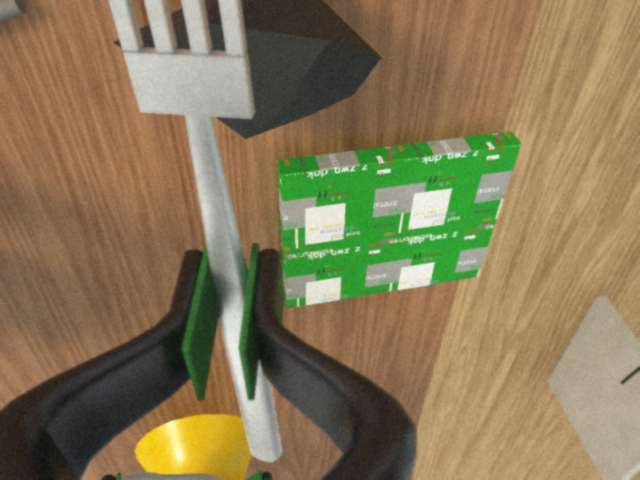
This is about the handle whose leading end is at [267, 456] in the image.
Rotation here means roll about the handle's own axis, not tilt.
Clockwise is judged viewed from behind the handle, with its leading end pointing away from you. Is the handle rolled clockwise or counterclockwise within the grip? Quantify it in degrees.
clockwise, 9°

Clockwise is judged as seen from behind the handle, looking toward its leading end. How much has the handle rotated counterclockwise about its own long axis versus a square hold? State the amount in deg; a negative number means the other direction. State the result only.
-9
